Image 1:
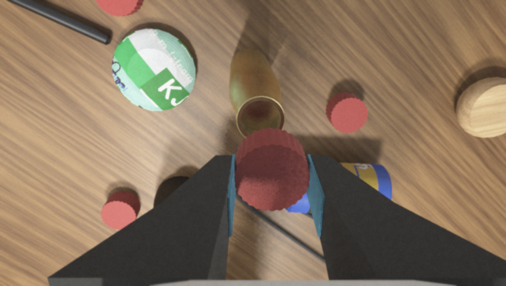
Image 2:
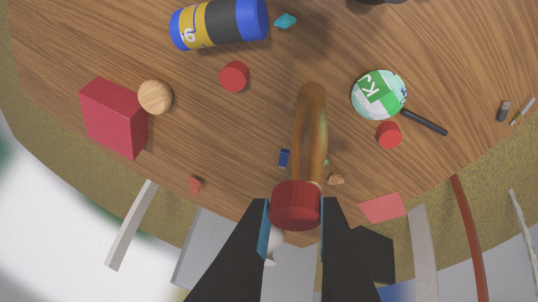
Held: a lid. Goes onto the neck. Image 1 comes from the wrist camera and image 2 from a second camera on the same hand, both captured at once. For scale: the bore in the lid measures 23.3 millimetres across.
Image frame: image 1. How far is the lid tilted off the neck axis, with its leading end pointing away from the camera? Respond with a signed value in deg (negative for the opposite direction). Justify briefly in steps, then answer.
If it were straight, the lid would be seen about 26° from end-on
It's seen about 26° from end-on
Its back end leans 26 - 26 = 0°
=> 0

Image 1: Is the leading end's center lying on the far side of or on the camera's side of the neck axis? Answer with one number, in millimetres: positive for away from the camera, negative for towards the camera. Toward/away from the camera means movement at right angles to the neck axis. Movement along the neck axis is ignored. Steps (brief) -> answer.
Image 1: leading end at x=270, y=159, neck at x=260, y=120
Image 2: leading end at x=296, y=195, neck at x=305, y=190
Let g be the gap along the axis, d the offset away from image 1's camera, and s the offset to the right in image 1
s ≈ 0.3 mm
In image 1 it looks 17.2 mm out along the axis: 0.33 g + 0.94 d = 17.2
In image 2 it looks 3.0 mm out along the axis: 0.82 g - 0.54 d + 0.2 s = 3.0
Solving: g = 12.7 mm, d = 13.8 mm
=> 13.8

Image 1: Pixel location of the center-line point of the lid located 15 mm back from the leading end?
x=271, y=176

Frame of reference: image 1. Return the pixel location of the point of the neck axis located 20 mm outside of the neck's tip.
x=264, y=136

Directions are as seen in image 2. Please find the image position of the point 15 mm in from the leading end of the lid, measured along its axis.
x=295, y=217

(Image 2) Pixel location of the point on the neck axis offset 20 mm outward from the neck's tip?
x=302, y=217

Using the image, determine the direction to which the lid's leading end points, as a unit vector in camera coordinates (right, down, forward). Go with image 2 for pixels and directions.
[0.13, -0.69, 0.71]

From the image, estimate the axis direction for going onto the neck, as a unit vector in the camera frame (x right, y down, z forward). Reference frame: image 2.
[0.18, -0.70, 0.69]

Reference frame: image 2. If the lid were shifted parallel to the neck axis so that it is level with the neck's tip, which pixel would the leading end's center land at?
x=298, y=178

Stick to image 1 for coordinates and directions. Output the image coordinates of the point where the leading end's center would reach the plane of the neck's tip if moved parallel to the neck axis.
x=267, y=147

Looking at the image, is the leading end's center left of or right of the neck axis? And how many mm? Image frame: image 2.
left, 5.3 mm

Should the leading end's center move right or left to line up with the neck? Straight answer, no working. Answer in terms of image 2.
right
